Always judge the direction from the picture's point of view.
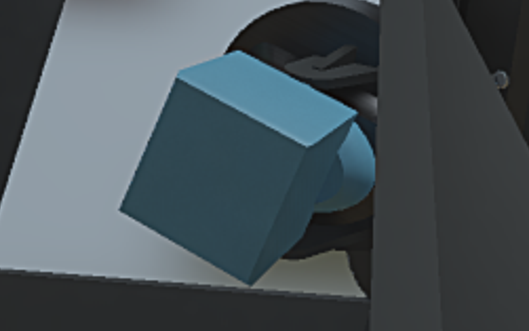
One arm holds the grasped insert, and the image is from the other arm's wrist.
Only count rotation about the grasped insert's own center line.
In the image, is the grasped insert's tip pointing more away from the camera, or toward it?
toward
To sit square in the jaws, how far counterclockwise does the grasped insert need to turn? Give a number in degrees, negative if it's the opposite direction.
14.9
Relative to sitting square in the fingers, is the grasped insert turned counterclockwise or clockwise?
clockwise
